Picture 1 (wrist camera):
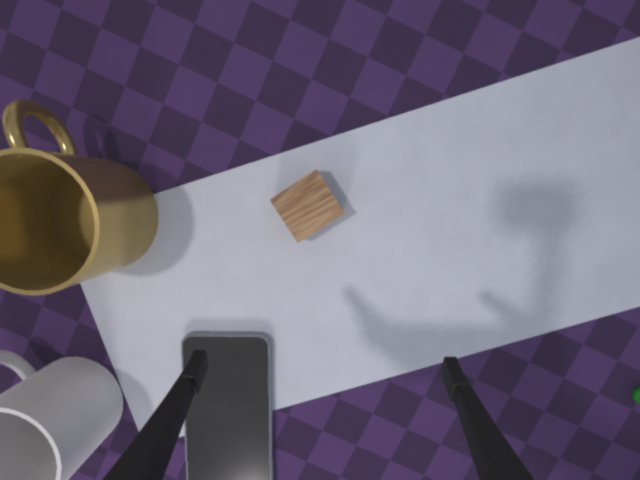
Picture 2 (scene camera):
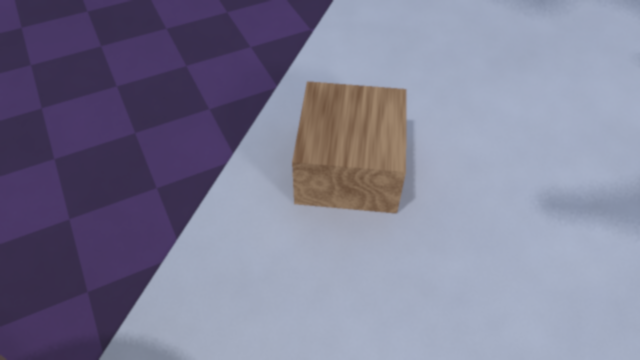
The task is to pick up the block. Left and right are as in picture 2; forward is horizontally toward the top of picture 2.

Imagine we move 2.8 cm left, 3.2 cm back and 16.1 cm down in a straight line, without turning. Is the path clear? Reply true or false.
false
